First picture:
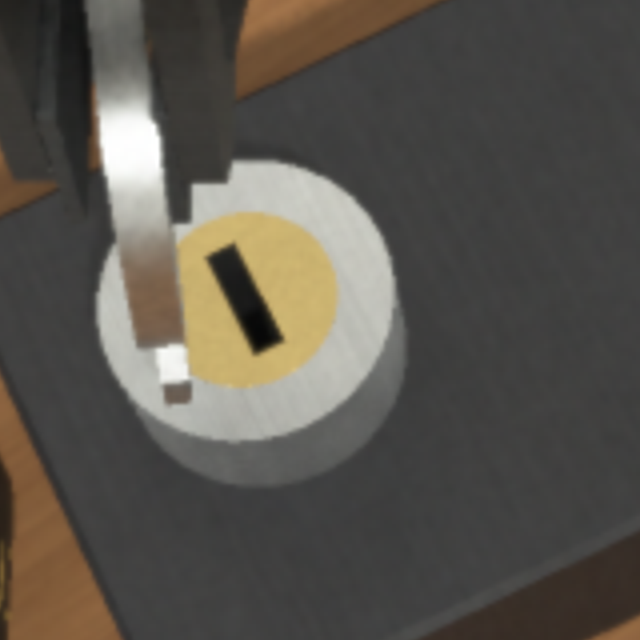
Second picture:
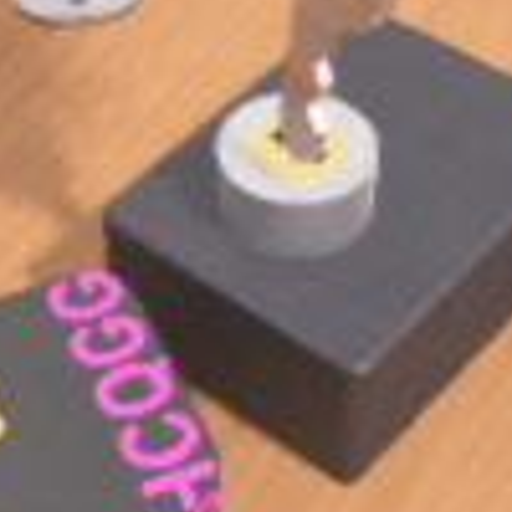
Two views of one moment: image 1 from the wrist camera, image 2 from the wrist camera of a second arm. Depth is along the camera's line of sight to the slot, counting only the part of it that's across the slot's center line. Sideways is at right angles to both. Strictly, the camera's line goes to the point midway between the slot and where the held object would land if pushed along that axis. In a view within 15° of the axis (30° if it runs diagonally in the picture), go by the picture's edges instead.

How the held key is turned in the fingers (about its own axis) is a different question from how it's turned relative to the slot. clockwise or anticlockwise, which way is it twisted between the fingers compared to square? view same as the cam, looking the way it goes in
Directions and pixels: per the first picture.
anticlockwise

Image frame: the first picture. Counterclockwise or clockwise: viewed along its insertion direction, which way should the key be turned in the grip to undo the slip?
It should be turned clockwise in the grip.

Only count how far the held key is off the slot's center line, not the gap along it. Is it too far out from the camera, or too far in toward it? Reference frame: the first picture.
Too far in toward the camera, 6.1 mm.

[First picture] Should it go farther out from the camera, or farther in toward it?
Farther out from the camera, 6.1 mm.

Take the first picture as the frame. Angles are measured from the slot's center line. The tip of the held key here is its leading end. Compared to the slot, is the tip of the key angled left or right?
Left.

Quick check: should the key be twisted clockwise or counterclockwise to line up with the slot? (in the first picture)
counterclockwise

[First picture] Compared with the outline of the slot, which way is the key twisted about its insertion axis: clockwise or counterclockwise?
It's twisted clockwise.

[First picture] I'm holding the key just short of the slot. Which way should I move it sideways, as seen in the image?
Right.

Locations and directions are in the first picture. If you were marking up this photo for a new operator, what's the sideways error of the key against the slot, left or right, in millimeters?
Left, 7.1 mm

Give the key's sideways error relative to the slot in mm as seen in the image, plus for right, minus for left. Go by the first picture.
-7.1 mm
